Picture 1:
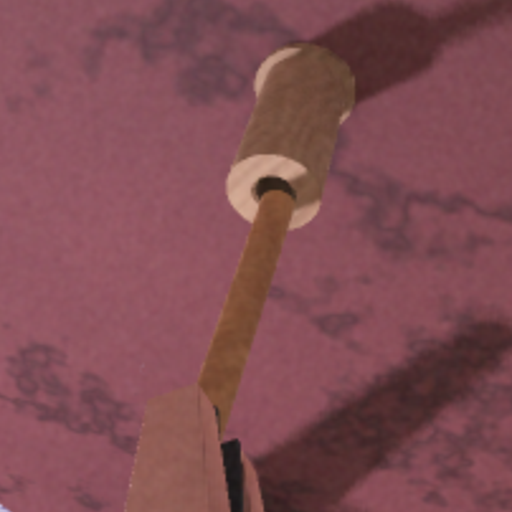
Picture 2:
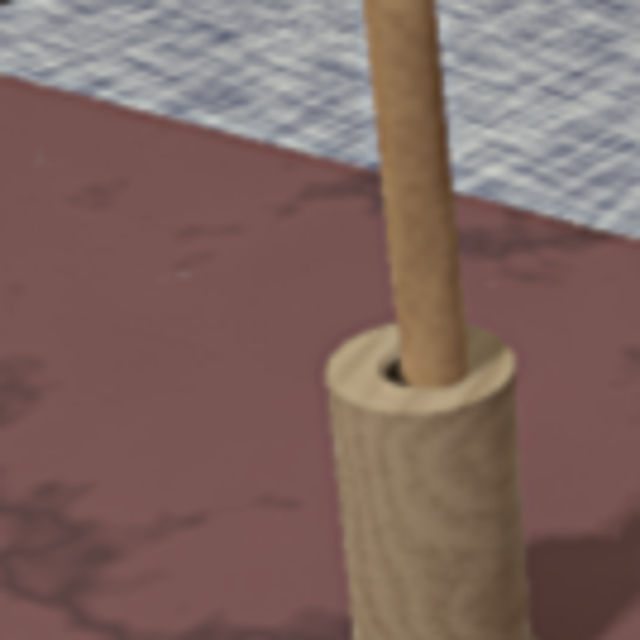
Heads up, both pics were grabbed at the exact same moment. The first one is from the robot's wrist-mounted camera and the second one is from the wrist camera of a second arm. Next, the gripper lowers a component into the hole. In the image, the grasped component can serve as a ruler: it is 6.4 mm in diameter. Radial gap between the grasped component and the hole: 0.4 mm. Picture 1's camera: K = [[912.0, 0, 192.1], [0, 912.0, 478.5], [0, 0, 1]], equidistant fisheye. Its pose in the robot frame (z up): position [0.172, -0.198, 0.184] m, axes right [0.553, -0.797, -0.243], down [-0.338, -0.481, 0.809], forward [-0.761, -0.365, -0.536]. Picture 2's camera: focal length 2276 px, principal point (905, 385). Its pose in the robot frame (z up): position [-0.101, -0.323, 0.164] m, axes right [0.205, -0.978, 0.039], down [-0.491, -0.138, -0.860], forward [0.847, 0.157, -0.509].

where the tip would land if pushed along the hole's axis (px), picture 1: (278, 202)
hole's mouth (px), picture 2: (421, 365)
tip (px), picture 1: (278, 203)
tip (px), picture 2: (436, 371)
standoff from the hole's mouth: 0.2 mm
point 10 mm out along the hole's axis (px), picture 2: (413, 273)
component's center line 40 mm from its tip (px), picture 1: (225, 360)
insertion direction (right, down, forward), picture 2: [-0.04, 0.86, 0.51]
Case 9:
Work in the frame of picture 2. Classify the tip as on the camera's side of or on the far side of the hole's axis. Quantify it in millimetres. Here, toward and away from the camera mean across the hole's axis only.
camera's side, 1.8 mm
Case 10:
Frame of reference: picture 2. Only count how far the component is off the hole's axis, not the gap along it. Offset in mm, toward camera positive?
1.8 mm
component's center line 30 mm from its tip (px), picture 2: (407, 81)
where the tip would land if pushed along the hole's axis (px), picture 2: (436, 373)
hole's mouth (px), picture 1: (273, 193)
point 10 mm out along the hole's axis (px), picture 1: (263, 227)
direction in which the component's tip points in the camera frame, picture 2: [-0.02, 0.85, 0.52]
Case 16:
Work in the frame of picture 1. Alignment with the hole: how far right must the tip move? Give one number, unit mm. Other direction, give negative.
-1.3
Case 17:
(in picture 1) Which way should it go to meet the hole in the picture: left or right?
Left
